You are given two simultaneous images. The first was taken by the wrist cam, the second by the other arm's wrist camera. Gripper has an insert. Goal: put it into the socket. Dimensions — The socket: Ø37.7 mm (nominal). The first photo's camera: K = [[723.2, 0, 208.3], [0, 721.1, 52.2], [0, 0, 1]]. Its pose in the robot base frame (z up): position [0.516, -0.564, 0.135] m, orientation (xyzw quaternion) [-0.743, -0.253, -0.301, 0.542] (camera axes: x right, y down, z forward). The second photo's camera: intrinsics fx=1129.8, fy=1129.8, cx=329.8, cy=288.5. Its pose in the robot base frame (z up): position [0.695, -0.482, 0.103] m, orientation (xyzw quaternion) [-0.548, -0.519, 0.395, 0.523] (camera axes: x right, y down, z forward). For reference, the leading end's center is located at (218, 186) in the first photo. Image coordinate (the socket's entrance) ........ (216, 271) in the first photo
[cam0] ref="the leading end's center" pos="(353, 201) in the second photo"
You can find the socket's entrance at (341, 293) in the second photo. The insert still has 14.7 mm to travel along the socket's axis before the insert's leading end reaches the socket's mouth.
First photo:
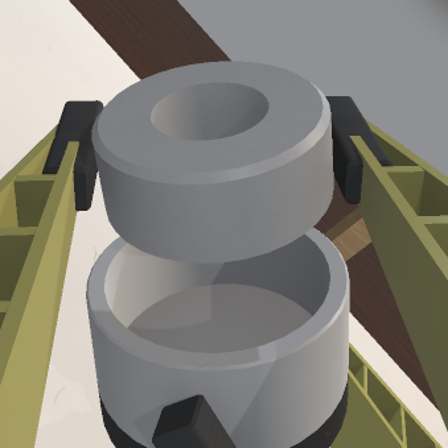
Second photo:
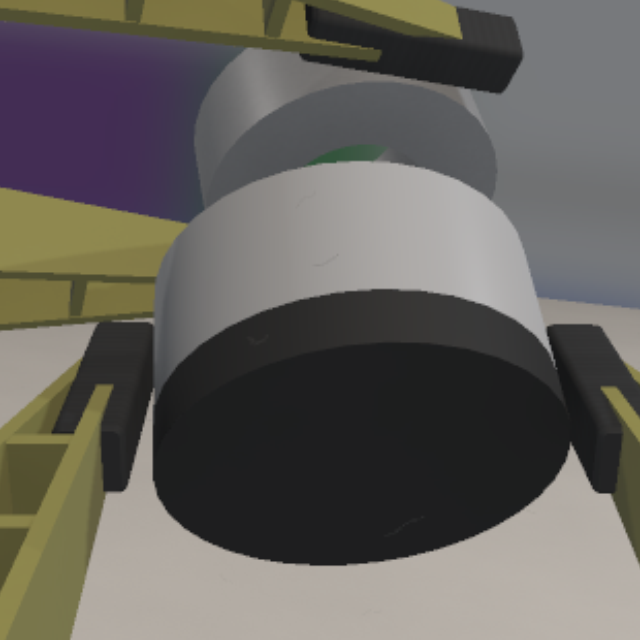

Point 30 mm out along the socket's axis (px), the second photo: (319, 123)
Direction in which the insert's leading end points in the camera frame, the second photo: [0.18, 0.73, -0.65]
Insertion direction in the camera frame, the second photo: [0.09, 0.76, -0.64]
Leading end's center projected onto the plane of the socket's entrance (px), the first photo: (222, 261)
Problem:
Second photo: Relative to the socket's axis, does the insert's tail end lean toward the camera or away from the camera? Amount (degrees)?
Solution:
Away, 1 degree
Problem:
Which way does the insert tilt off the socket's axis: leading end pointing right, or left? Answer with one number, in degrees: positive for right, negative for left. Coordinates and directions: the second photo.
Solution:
5
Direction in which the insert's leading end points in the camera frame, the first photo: [0.10, 0.91, 0.41]
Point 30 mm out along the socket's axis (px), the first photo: (207, 108)
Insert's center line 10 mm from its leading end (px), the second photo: (338, 149)
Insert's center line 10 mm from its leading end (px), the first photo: (212, 134)
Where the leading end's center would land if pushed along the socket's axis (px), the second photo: (366, 289)
